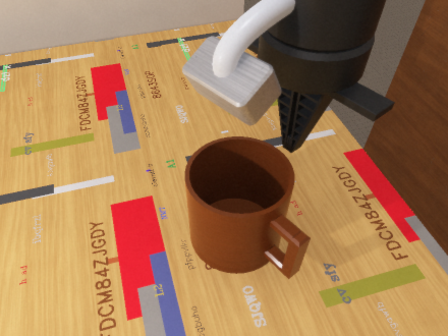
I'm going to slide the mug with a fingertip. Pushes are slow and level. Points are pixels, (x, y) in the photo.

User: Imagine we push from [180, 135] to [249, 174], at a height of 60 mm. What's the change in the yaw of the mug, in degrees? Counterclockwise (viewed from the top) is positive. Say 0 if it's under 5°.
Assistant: -19
